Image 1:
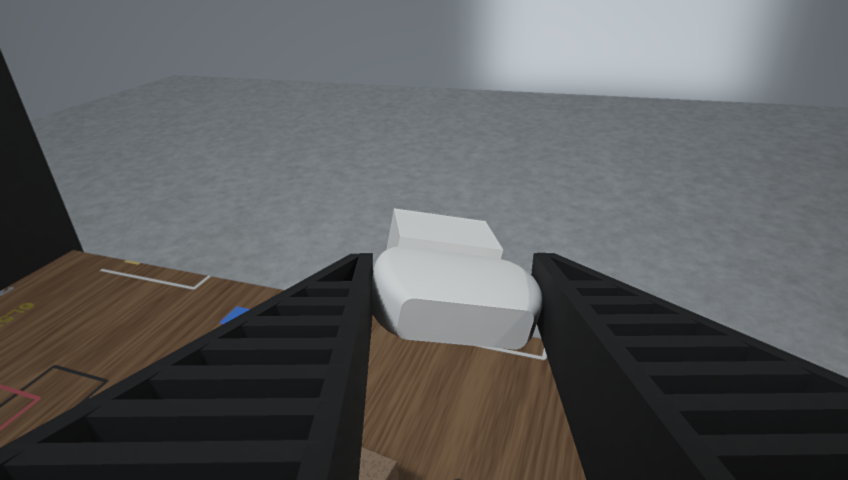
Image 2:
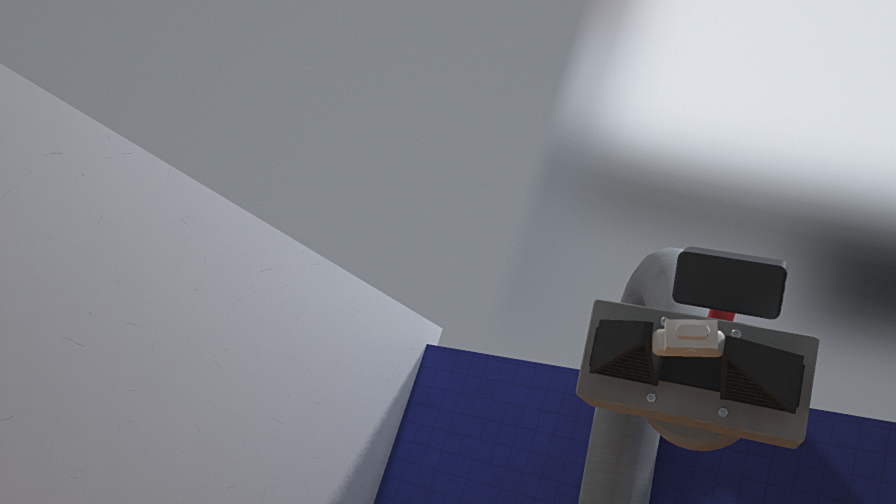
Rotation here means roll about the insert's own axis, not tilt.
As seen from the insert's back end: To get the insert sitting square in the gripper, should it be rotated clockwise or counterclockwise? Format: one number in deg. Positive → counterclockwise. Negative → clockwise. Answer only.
+10
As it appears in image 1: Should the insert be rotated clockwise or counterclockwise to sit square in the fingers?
counterclockwise
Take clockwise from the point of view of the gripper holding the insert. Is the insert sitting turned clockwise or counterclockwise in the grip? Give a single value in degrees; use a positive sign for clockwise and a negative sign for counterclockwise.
+10
